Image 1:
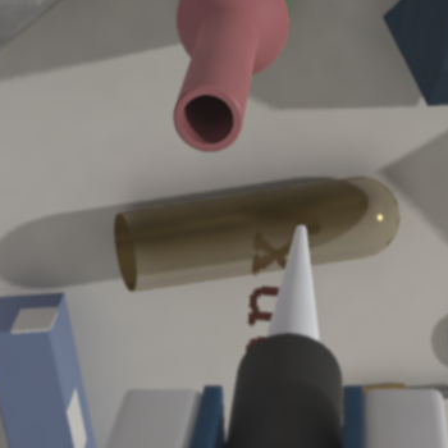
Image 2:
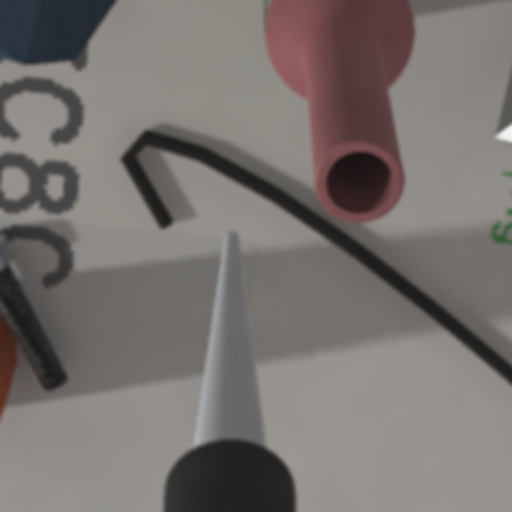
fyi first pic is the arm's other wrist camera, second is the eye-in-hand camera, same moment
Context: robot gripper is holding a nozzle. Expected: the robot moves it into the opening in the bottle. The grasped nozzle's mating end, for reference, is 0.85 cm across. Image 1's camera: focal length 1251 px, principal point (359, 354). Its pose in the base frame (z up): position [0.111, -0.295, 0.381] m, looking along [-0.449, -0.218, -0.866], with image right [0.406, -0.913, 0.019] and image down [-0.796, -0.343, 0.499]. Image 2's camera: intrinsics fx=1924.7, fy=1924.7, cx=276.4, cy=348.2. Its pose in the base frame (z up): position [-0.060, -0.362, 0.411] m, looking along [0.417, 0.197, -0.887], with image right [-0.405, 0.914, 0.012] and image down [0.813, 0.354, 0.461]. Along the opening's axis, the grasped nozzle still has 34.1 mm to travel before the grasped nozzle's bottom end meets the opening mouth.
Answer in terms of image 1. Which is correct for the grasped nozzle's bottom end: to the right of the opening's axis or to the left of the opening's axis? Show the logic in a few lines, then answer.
Tip at (300, 229), opening at (207, 119)
Gap along the axis ≈ 34.1 mm
Pushed straight in, it lands at (304, 154)
Its miss has a component of 100.9 px right
Scale that way ≈ 5.4 px/mm
Offset = 100.9 / 5.4 = 18.7 mm
Final answer: right
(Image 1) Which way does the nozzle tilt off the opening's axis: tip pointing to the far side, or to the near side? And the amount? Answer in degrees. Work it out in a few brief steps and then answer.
Tip at (300, 229)
50 mm back along its center line: (290, 365)
If it were straight, that would be at (292, 389)
The difference has a component of 22.7 px to the near side
At about 6.66 px/mm, that's 22.7 / 6.66 = 3.4 mm
Its tail end leans asin(3.4 / 50) = 4° that way, so its tip points to the far side
Final answer: 4 degrees to the far side
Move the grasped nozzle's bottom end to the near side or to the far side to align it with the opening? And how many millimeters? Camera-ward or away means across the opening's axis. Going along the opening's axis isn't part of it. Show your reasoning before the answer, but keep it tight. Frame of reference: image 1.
Image 1: tip at (300, 229), opening at (207, 119)
Image 2: tip at (231, 237), opening at (359, 182)
Let g be the gap along the axis, d the offset away from image 1's camera, and s the offset to the right in image 1
s ≈ 18.7 mm
In image 1 it looks 13.2 mm out along the axis: 0.34 g + 0.93 d - 0.11 s = 13.2
In image 2 it looks 4.6 mm out along the axis: 0.39 g - 0.88 d - 0.29 s = 4.6
Solving: g = 34.4 mm, d = 3.8 mm
Final answer: 3.8 mm to the near side
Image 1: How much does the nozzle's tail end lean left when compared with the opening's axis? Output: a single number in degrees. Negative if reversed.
1
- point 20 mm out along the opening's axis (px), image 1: (197, 159)
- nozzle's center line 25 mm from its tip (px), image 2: (231, 341)
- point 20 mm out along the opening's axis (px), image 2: (367, 240)
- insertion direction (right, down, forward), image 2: [-0.01, -0.46, 0.89]
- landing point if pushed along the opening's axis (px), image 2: (233, 137)
